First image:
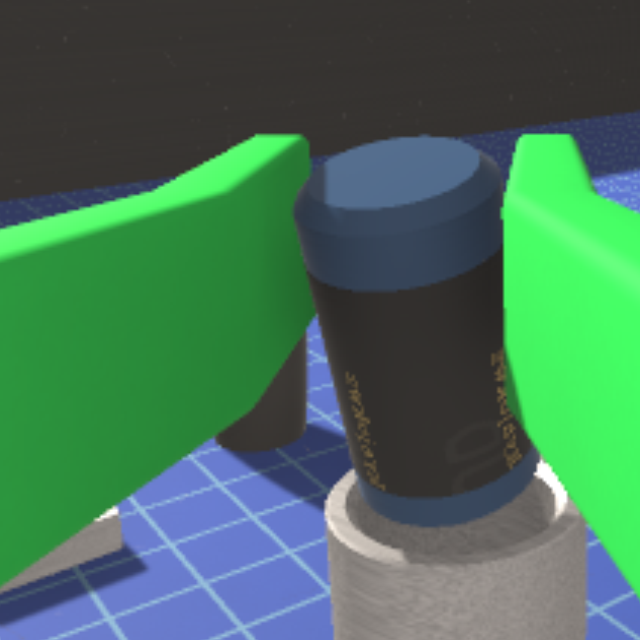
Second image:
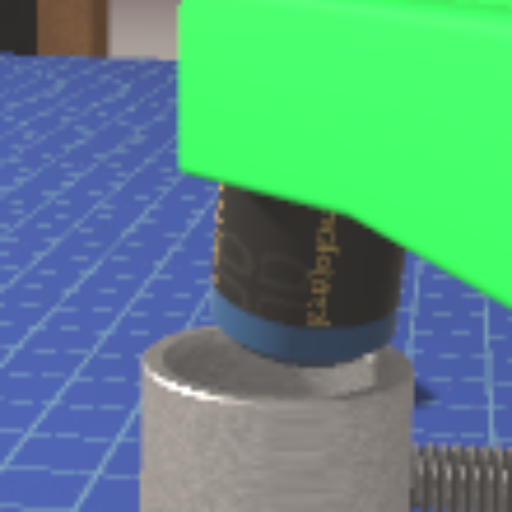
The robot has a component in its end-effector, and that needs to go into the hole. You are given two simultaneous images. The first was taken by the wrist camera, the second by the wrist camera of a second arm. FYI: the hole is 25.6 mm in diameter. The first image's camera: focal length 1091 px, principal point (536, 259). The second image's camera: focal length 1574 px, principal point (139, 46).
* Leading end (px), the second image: (301, 328)
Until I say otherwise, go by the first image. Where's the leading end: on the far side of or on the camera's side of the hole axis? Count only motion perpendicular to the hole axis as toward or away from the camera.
Camera's side
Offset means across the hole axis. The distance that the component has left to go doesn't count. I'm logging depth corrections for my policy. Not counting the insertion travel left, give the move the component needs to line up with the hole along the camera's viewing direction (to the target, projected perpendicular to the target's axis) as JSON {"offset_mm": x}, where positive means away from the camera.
{"offset_mm": 4.1}
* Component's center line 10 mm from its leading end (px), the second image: (308, 253)
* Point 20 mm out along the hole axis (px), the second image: (280, 198)
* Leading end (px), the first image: (451, 476)
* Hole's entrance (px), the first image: (456, 495)
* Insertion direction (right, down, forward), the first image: [0.01, 0.96, 0.29]
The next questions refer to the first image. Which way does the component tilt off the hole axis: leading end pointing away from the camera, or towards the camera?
Away
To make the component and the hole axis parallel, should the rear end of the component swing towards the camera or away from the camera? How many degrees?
11° away
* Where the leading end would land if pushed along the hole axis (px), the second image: (300, 367)
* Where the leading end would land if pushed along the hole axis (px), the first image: (452, 511)
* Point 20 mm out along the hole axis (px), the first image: (452, 347)
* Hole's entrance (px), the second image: (277, 359)
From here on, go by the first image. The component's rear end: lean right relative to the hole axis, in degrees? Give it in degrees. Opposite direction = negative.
-7
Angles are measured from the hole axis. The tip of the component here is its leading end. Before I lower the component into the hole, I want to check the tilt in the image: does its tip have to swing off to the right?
No
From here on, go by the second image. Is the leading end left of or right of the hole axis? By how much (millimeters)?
2.8 mm right
